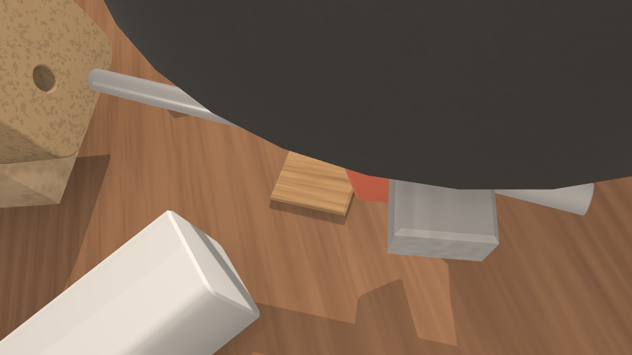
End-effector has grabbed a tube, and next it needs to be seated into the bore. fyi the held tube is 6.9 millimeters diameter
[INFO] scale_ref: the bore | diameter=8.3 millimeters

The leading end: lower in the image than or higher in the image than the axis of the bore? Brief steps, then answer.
Leading end at (97, 79), bore at (45, 78)
Gap along the axis ≈ 16.8 mm
Pushed straight in, it lands at (55, 86)
Its miss has a component of 10.0 px down in the image
Scale that way ≈ 3.31 px/mm
Offset = 10.0 / 3.31 = 3.0 mm
Answer: Lower
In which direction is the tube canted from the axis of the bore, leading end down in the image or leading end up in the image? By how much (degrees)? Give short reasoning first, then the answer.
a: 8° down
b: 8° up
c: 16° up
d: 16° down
Leading end at (97, 79)
50 mm back along its center line: (231, 112)
If it were straight, that would be at (240, 55)
The difference has a component of 53.2 px down in the image
At about 3.74 px/mm, that's 53.2 / 3.74 = 14.2 mm
Its rear end leans asin(14.2 / 50) = 16° that way, so its leading end points up in the image
Answer: c
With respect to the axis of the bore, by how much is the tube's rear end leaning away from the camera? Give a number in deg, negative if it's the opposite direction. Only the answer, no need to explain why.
-9
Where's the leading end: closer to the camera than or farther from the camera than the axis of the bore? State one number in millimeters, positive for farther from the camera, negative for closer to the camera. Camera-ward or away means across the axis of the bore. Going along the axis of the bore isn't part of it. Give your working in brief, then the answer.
Leading end at (97, 79), bore at (45, 78)
Gap along the axis ≈ 16.8 mm
Pushed straight in, it lands at (55, 86)
Its miss has a component of 7.4 px farther from the camera
Scale that way ≈ 2.53 px/mm
Offset = 7.4 / 2.53 = 2.9 mm
Answer: 2.9
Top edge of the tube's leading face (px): (96, 68)
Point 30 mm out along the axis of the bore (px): (122, 64)
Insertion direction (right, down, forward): [-0.94, 0.07, 0.33]
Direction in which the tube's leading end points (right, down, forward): [-0.89, -0.25, 0.37]
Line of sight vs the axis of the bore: 43°
